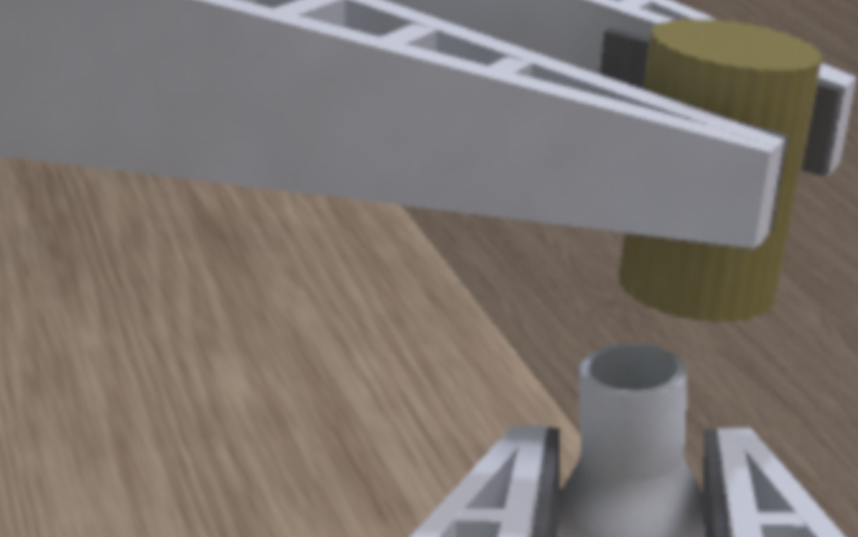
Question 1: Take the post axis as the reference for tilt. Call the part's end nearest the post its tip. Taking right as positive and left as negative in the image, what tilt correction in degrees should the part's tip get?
7°
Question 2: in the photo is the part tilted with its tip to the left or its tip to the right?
left
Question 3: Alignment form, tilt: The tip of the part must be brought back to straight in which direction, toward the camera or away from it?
The tip must be brought back 3° away from the camera.
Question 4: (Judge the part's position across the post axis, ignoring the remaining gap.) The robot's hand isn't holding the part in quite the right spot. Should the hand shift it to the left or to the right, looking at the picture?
It should shift it to the left.
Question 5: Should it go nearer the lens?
Yes
